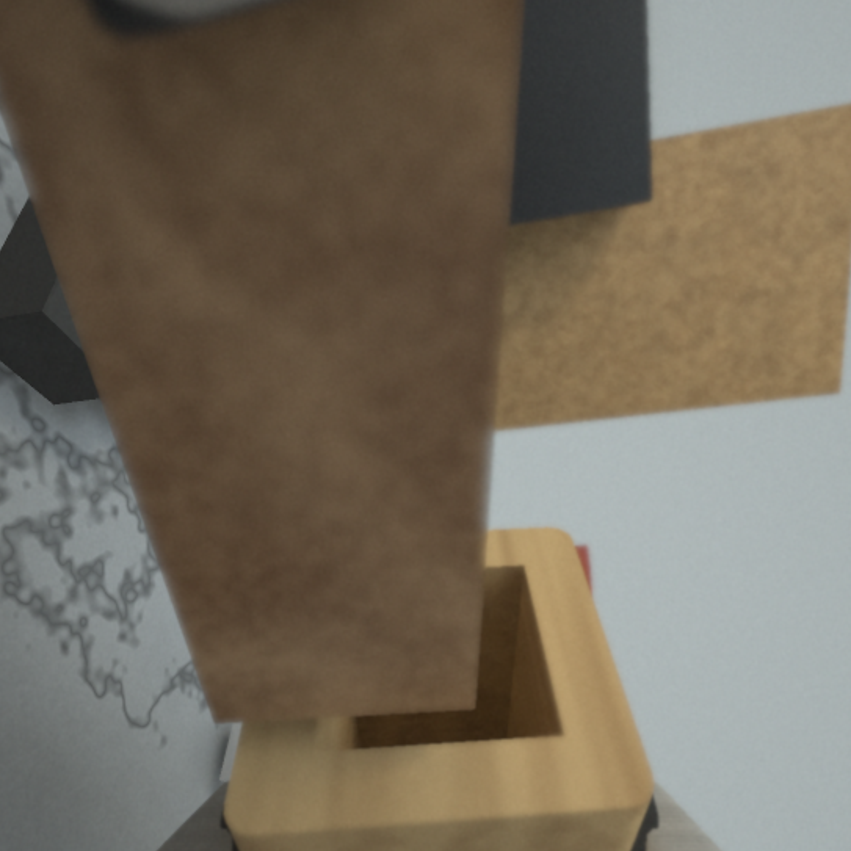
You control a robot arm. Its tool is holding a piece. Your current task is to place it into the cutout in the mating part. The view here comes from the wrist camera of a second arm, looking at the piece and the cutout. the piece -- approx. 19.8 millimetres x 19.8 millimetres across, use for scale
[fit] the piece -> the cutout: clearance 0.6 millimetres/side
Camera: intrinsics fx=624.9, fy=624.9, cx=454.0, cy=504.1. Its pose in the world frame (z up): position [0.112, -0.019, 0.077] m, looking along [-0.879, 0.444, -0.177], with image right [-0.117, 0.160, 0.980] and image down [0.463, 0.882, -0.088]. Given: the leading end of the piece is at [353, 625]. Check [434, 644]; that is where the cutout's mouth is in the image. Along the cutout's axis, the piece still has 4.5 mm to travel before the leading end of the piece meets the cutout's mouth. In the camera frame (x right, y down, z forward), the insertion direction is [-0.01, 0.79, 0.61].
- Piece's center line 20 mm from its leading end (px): [332, 431]
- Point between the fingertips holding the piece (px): [310, 3]
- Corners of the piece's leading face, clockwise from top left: [265, 560], [448, 553], [465, 707], [226, 720]
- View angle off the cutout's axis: 39.5°
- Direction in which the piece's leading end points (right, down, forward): [-0.02, 0.80, 0.60]
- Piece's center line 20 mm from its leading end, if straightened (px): [326, 434]
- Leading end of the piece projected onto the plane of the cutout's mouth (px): [357, 657]
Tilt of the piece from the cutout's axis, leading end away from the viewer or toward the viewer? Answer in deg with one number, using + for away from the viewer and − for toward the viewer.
-1.1
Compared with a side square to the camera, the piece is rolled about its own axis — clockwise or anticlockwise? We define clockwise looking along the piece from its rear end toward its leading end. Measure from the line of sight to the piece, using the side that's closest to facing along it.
Clockwise
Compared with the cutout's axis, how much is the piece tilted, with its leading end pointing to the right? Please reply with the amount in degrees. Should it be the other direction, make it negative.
-1.1
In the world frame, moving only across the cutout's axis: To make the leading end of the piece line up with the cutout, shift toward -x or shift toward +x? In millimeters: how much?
2.3 mm -x
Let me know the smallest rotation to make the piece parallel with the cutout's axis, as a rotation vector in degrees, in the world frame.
[1, 0, 1]
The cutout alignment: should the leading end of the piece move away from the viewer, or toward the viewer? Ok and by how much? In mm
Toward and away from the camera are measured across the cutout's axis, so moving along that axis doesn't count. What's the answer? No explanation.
0.5 mm away
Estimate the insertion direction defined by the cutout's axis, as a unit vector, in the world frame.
[-0.17, 0.97, -0.18]
